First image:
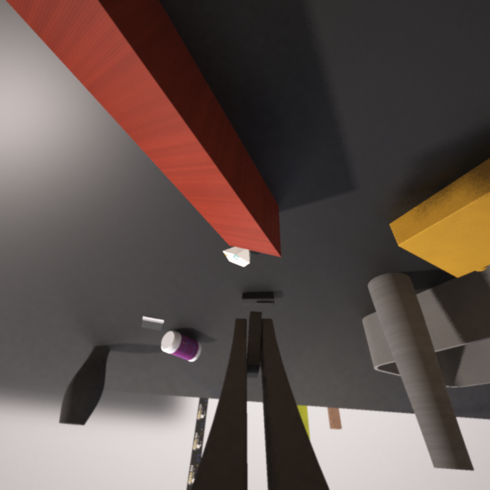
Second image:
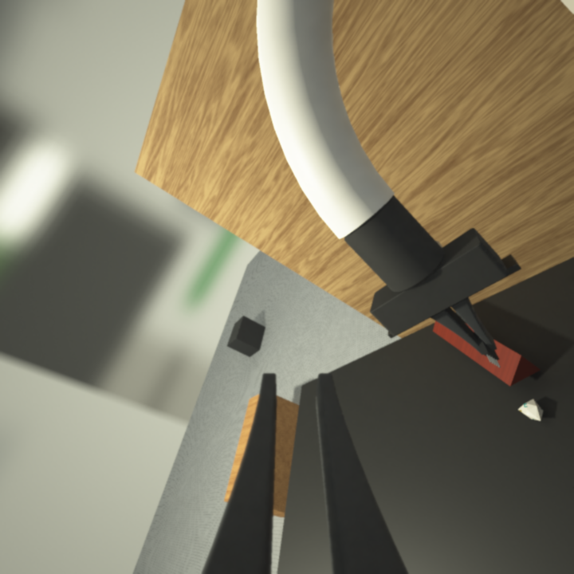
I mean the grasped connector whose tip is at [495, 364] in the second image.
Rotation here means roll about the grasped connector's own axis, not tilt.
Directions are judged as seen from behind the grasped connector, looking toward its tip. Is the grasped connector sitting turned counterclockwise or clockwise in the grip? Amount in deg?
4° clockwise
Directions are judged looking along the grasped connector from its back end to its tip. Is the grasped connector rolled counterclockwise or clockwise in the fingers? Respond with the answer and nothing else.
clockwise
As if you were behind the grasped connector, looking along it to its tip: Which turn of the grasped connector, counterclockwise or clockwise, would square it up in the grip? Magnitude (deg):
4° counterclockwise
